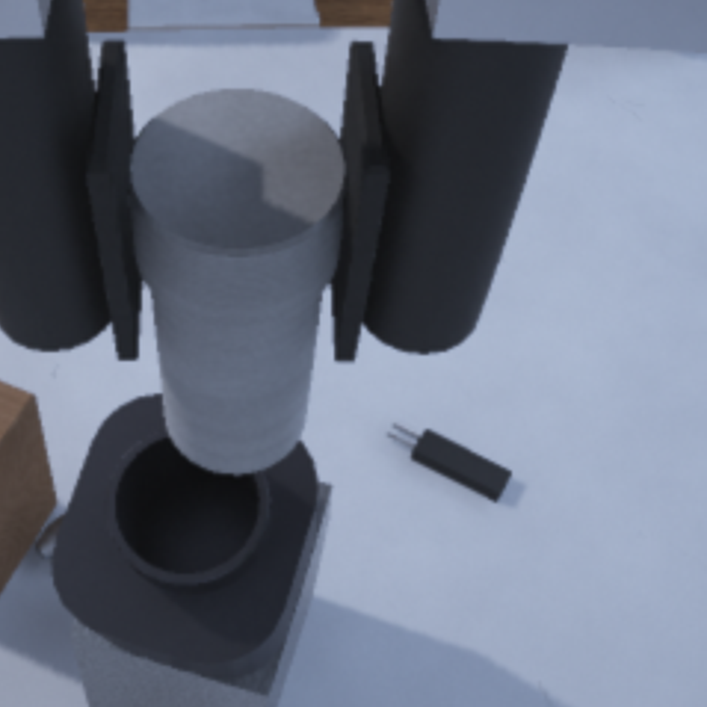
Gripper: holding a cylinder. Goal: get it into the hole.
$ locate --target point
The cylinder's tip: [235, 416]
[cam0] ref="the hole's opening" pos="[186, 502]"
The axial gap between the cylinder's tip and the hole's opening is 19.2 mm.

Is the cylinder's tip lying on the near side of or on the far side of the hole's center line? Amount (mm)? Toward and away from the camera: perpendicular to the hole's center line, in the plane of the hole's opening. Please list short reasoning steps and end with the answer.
Tip at [235, 416], hole at [186, 502]
Gap along the axis ≈ 19.2 mm
Pushed straight in, it lands at [243, 458]
Its miss has a component of 26.1 px to the far side
Scale that way ≈ 6.53 px/mm
Offset = 26.1 / 6.53 = 4.0 mm
Answer: Far side, 4.0 mm
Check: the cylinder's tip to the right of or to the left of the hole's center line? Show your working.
Tip at [235, 416], hole at [186, 502]
Gap along the axis ≈ 19.2 mm
Pushed straight in, it lands at [243, 458]
Its miss has a component of 67.1 px right
Scale that way ≈ 6.83 px/mm
Offset = 67.1 / 6.83 = 9.8 mm
Answer: Right
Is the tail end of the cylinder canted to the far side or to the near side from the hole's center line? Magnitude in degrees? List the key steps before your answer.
Tip at [235, 416]
30 mm back along its center line: [236, 285]
If it were straight, that would be at [217, 324]
The difference has a component of 33.8 px to the far side
At about 8.63 px/mm, that's 33.8 / 8.63 = 3.9 mm
Its tail end leans asin(3.9 / 30) = 7° that way, so its tip points to the near side
Answer: Far side, 7°
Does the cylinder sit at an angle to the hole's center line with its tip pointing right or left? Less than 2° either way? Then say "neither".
Left
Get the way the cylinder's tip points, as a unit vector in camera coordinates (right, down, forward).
[0.03, 0.58, 0.82]
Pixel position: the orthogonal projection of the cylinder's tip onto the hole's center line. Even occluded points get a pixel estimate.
[171, 466]
